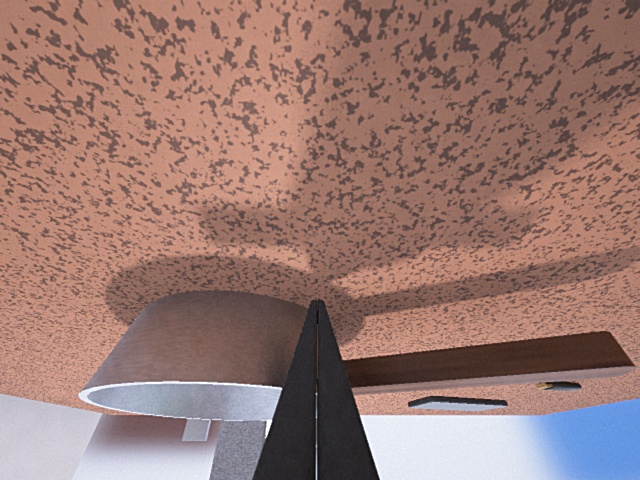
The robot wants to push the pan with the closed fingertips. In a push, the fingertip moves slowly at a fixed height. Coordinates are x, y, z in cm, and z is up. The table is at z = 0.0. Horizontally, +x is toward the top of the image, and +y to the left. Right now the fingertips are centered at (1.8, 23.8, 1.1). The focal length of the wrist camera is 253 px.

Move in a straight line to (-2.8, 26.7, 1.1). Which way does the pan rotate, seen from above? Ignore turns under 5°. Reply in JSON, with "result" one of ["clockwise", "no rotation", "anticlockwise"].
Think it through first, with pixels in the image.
The push goes from (317, 302) to (272, 334).
In the image, it goes mostly left.
The center of mass is at (248, 356). Projected to the push's height, it's at (249, 347).
The push's line passes through the center of mass.
Pushing left, through the center of mass, slides it with almost no turn.
Answer: {"result": "no rotation"}

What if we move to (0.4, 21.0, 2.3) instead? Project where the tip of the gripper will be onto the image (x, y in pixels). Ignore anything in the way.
(371, 337)
